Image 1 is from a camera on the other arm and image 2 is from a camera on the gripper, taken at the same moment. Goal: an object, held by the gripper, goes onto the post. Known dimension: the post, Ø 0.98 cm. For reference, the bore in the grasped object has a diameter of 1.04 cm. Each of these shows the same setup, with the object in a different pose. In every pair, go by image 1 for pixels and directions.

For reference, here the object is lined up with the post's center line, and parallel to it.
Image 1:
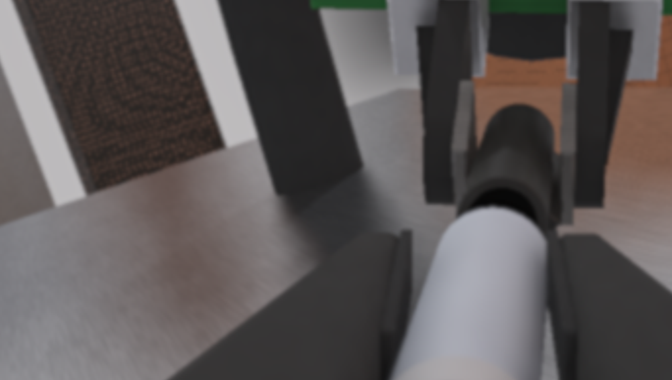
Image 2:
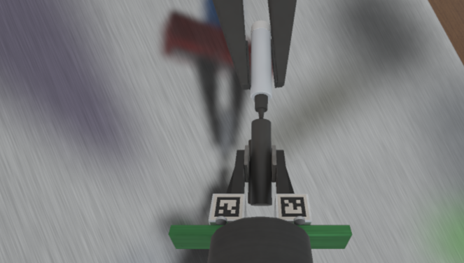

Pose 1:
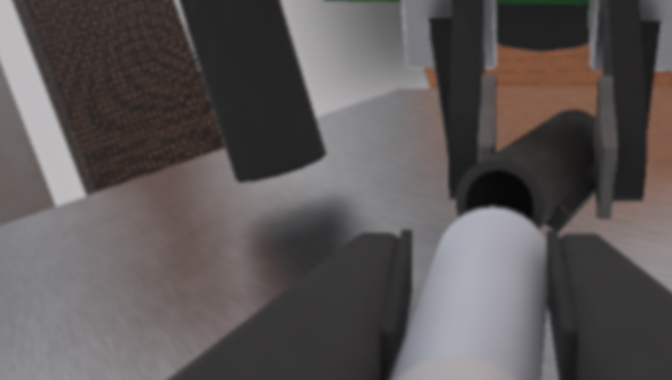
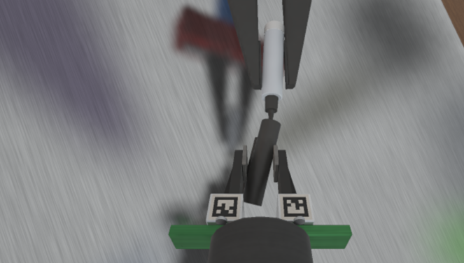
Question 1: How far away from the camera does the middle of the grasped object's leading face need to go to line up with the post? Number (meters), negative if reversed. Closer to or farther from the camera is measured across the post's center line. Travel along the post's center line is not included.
0.0023

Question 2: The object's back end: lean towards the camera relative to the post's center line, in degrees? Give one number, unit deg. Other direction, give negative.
-1

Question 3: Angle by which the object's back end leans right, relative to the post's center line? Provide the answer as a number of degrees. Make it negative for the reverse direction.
11

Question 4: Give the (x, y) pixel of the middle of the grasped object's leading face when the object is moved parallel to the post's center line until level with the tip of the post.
(497, 210)

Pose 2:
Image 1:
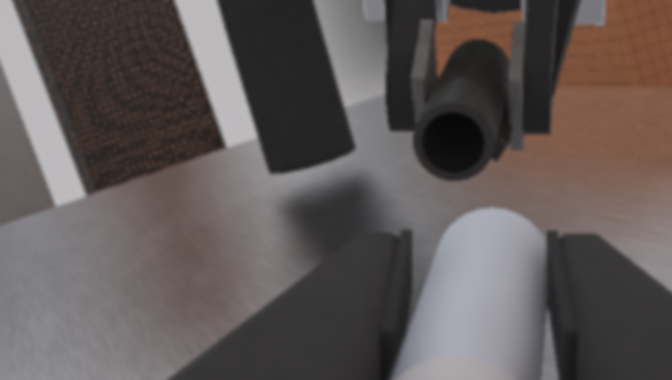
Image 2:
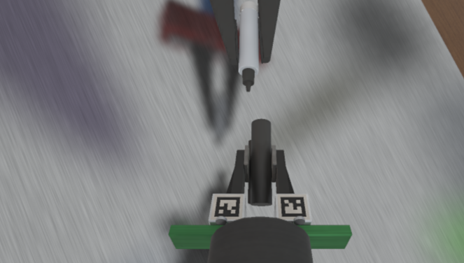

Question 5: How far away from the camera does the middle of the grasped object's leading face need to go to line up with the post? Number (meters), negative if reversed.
0.0028

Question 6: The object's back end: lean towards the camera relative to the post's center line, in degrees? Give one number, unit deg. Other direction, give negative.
2

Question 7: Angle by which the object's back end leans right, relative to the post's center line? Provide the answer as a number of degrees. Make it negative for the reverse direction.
-1

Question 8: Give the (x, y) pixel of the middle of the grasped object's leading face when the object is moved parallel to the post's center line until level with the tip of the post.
(434, 186)
